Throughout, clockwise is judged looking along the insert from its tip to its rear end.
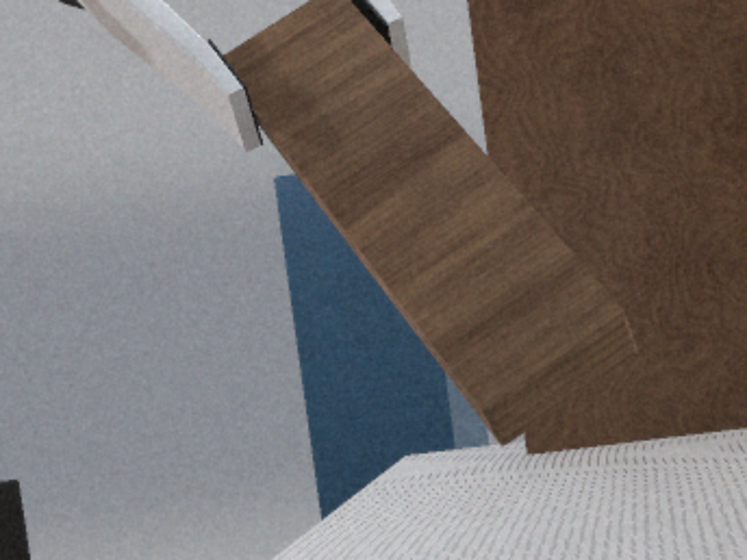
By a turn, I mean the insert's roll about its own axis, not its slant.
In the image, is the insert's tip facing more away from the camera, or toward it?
Toward

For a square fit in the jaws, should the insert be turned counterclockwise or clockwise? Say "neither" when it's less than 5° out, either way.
Clockwise

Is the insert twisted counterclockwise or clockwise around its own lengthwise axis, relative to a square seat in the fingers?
Counterclockwise
